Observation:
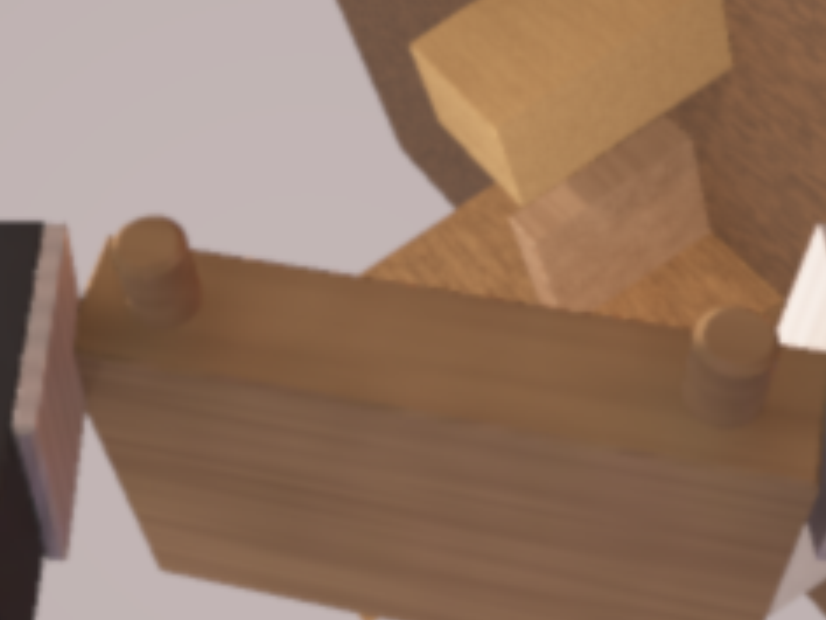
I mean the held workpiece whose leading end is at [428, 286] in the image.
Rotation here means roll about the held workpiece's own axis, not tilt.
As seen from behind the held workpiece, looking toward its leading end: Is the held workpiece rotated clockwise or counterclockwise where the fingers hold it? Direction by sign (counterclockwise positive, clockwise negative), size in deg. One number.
16
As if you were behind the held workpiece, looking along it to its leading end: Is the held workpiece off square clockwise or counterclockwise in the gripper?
Counterclockwise
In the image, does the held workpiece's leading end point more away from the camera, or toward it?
Toward
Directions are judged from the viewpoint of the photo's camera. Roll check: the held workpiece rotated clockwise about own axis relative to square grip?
Yes
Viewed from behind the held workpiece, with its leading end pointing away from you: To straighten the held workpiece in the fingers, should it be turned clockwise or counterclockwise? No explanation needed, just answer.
Clockwise
